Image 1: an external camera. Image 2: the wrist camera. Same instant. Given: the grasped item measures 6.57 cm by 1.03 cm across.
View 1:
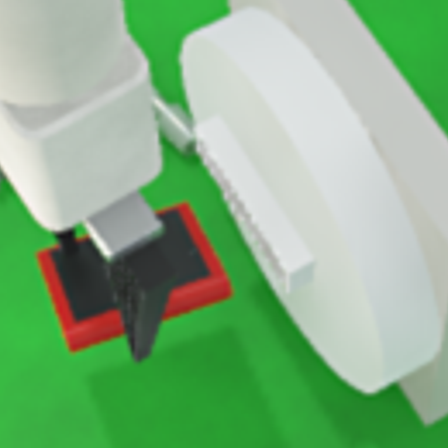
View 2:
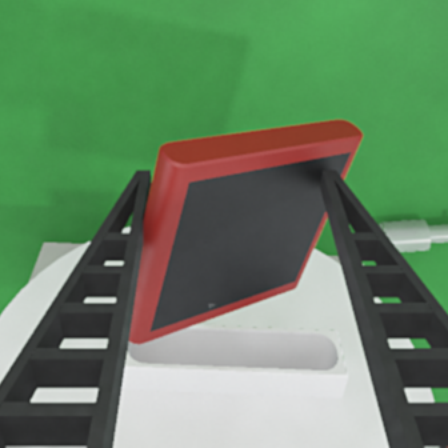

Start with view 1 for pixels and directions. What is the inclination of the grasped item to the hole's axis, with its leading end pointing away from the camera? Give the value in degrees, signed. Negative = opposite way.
-4
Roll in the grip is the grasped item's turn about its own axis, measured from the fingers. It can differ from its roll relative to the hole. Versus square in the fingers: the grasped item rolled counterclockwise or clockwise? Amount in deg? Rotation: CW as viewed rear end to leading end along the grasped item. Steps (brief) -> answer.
Across its leading end, its midline runs from (207, 237) to (212, 256)
Square in the fingers, that would run from (209, 241) to (210, 252)
So it's rolled about 32° counterclockwise
Answer: counterclockwise, 32°
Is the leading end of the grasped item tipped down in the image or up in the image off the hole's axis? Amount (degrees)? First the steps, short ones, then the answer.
Leading end at (209, 247)
50 mm back along its center line: (86, 289)
If it were straight, that would be at (94, 307)
The difference has a component of 19.3 px up in the image
At about 2.63 px/mm, that's 19.3 / 2.63 = 7.3 mm
Its rear end leans asin(7.3 / 50) = 8° that way, so its leading end points down in the image
Answer: down, 8°
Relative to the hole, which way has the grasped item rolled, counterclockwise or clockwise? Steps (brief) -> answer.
Across its leading end, its midline runs from (207, 237) to (212, 256)
Matched to the hole, that would run from (209, 241) to (210, 252)
So it's rolled about 32° counterclockwise
Answer: counterclockwise
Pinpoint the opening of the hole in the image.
(240, 209)
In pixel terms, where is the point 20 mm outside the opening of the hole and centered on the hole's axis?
(195, 232)
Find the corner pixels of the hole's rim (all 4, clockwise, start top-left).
(196, 133), (285, 271), (286, 288), (198, 151)
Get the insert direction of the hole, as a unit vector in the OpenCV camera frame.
[0.87, -0.44, 0.22]
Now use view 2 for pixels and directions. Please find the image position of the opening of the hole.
(233, 347)
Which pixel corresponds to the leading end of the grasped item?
(216, 303)
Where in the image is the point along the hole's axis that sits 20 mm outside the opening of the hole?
(238, 306)
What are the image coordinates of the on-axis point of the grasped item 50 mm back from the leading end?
(258, 180)
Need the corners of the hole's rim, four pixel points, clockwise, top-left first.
(131, 325), (332, 333), (341, 371), (125, 362)
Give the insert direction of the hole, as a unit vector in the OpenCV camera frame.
[-0.06, 0.86, 0.51]
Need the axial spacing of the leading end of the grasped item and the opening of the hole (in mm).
17.7 mm
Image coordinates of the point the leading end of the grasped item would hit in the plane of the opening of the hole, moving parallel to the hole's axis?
(213, 339)
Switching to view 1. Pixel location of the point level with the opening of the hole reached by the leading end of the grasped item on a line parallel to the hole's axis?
(249, 226)
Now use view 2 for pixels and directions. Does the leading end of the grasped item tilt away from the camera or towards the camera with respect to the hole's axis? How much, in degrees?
towards, 1°
